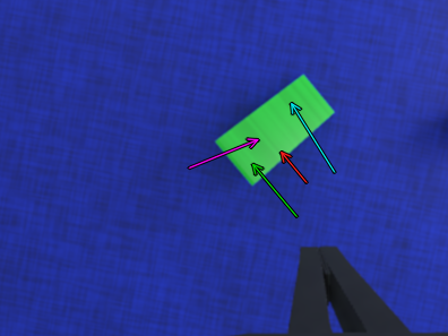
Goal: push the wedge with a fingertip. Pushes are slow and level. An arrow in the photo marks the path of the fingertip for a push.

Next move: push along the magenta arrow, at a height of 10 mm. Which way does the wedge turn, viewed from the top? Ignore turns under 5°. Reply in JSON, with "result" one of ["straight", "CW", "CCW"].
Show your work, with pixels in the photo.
The push goes from (189, 168) to (257, 140).
In the photo, it goes mostly right.
The center of mass is at (267, 136).
The push's line passes through the center of mass.
Pushing right, through the center of mass, slides it with almost no turn.
Answer: {"result": "straight"}
